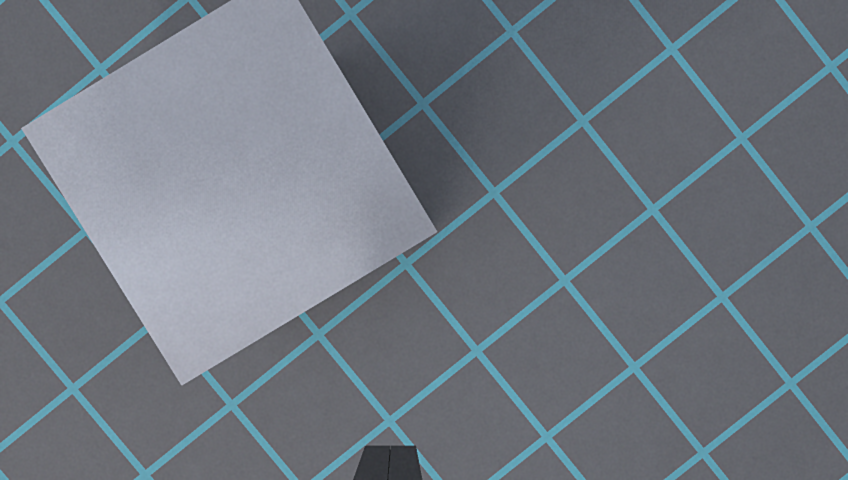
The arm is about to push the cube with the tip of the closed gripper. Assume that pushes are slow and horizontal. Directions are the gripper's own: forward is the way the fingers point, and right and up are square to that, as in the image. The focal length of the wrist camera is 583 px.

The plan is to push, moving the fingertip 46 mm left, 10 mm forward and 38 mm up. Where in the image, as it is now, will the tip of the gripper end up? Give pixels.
(165, 273)

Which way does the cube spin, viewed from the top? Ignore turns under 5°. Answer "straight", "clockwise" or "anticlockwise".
clockwise

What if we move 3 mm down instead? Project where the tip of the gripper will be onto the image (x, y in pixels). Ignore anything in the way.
(391, 475)
